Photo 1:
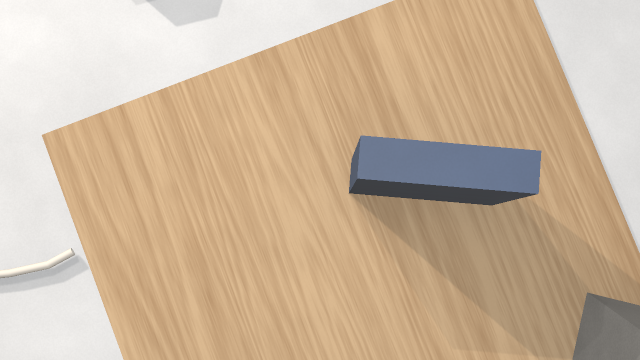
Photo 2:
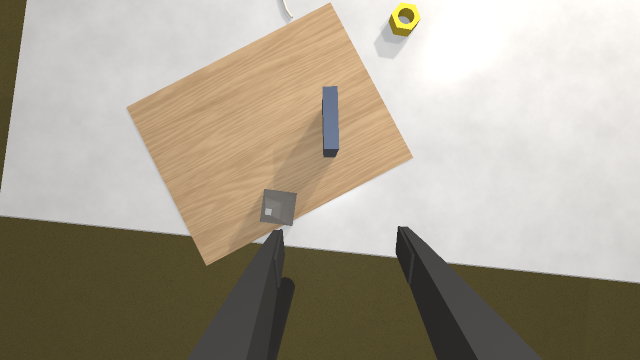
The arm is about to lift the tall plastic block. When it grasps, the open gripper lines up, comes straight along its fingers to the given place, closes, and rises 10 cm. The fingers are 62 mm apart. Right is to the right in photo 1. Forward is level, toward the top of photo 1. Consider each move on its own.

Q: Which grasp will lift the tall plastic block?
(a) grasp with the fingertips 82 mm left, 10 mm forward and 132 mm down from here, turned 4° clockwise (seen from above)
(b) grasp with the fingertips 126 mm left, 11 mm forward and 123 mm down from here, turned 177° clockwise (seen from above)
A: (a)

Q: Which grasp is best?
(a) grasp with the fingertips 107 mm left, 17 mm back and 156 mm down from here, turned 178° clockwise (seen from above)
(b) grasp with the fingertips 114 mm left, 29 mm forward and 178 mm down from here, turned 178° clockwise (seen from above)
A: (b)

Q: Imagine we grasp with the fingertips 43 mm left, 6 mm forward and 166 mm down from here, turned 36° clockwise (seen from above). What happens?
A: The fingers miss it, and close on air.
